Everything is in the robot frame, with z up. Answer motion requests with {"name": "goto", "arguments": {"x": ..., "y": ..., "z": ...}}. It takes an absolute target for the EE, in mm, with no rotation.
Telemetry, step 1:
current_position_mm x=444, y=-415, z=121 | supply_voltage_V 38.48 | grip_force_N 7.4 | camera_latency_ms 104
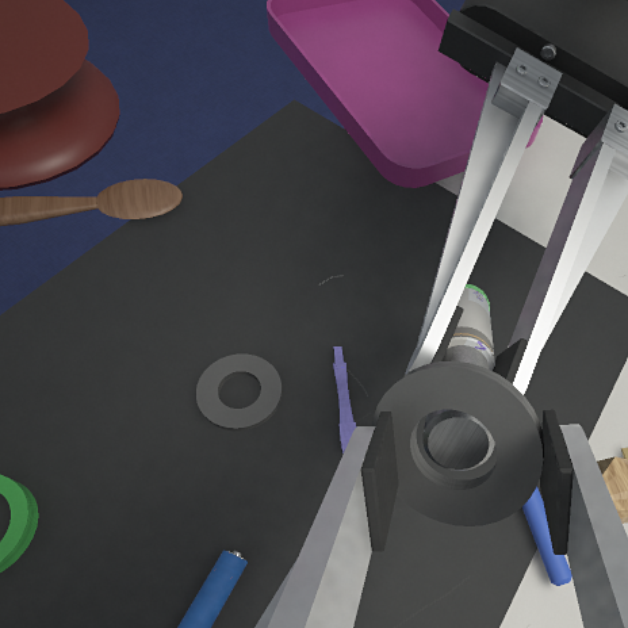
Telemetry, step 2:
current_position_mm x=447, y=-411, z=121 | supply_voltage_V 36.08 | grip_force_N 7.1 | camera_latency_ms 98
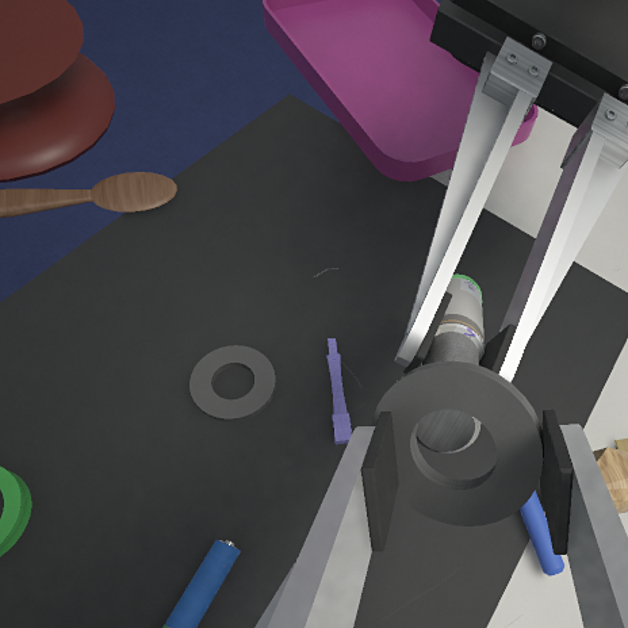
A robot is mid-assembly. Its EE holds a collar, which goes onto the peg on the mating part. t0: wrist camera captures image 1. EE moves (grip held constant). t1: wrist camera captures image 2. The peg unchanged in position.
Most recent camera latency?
98 ms

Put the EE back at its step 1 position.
{"name": "goto", "arguments": {"x": 444, "y": -415, "z": 121}}
